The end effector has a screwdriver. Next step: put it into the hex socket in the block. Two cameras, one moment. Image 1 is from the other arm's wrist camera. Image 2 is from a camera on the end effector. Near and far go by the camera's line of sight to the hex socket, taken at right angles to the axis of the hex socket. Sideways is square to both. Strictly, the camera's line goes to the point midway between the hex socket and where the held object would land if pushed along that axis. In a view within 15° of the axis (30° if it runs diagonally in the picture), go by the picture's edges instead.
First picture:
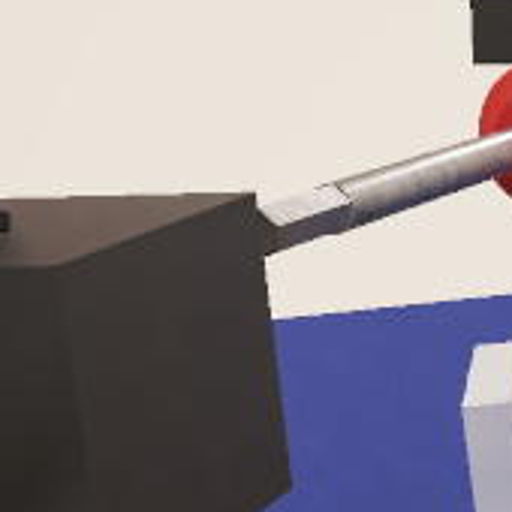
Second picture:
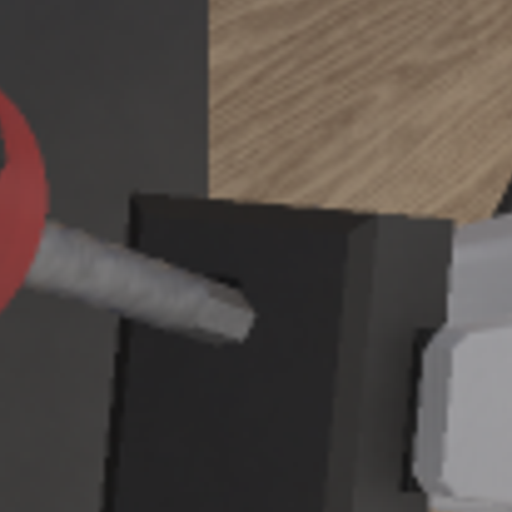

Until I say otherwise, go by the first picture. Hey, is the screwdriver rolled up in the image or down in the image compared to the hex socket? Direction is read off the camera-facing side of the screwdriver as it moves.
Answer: Down
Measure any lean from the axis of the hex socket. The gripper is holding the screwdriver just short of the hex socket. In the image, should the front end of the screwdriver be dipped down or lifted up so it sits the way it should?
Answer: down
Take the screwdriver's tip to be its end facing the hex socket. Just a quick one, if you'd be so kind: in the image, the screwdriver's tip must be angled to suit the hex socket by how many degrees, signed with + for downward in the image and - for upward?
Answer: +3°
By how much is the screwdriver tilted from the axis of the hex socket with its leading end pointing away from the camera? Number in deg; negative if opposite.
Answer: 6
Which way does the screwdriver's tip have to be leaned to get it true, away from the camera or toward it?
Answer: Toward
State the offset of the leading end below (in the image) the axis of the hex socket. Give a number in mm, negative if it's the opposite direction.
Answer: -5.0
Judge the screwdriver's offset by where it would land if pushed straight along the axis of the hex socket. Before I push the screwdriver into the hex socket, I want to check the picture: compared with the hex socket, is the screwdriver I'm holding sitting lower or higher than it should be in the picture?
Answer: higher
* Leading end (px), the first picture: [258, 233]
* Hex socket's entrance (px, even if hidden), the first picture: [177, 357]
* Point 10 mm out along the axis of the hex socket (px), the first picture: [246, 321]
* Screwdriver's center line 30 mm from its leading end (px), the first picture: [448, 170]
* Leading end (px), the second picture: [228, 318]
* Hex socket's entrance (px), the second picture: [220, 304]
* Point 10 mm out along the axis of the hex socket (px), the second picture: [172, 306]
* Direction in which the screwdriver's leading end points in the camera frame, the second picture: [0.18, 0.20, 0.96]
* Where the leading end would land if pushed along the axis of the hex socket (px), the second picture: [291, 315]
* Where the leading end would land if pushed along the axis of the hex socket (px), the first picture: [161, 274]
